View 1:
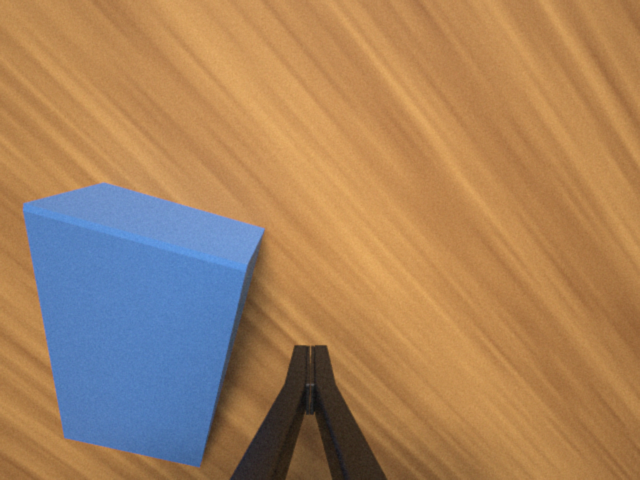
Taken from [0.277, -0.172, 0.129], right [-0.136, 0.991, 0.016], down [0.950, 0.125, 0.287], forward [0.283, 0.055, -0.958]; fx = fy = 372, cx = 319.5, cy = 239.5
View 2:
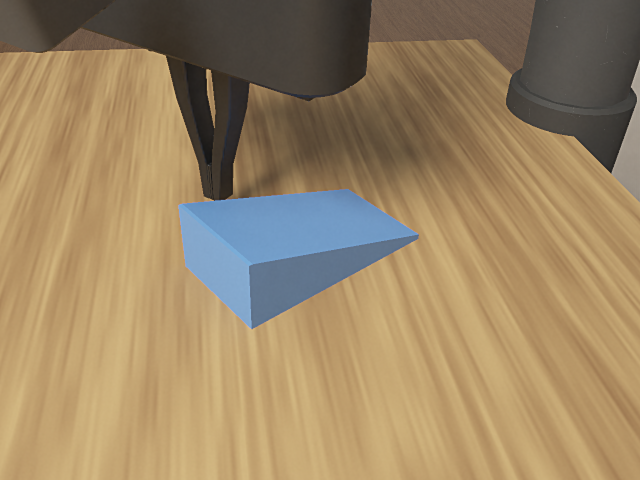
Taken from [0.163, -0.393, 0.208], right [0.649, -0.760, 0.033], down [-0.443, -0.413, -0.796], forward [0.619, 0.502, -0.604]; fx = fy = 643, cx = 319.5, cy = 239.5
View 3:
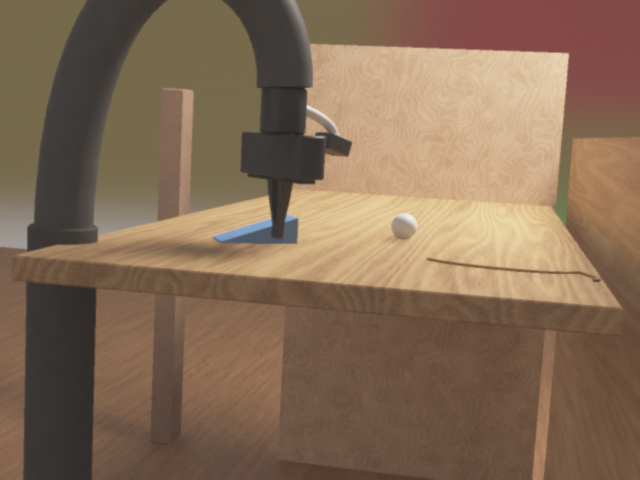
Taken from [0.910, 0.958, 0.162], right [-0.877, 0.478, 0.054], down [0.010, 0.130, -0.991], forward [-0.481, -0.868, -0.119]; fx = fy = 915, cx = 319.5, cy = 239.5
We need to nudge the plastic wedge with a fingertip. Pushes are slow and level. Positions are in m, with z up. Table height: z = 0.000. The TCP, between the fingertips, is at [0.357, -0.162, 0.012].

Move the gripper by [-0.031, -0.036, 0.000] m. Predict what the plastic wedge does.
It slides, and turns counterclockwise by about 20° (seen from above).

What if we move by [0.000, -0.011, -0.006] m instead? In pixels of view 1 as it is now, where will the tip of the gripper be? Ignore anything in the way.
[281, 346]

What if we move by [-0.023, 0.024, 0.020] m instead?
[401, 340]

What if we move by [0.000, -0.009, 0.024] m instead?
[281, 403]

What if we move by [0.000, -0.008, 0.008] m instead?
[287, 370]

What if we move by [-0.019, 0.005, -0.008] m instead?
[331, 303]
